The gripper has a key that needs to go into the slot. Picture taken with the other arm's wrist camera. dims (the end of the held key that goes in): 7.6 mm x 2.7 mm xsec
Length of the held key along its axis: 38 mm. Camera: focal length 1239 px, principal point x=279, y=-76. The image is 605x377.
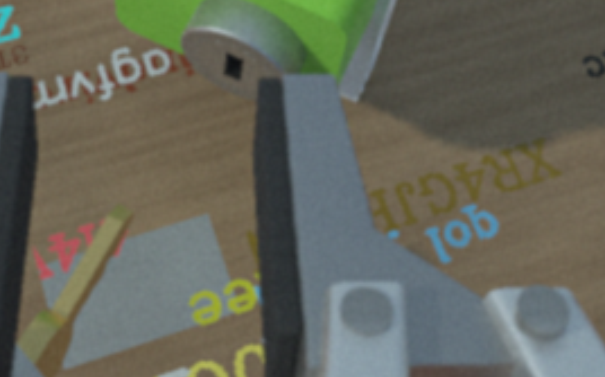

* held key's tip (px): x=126, y=210
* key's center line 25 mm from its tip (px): x=38, y=357
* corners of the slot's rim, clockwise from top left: x=226, y=51, x=243, y=59, x=240, y=81, x=223, y=74
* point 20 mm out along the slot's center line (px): x=179, y=166
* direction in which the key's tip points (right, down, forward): [0.45, -0.75, 0.49]
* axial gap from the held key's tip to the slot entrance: 30.1 mm
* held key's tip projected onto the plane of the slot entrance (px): x=212, y=56
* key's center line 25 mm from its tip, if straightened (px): x=43, y=358
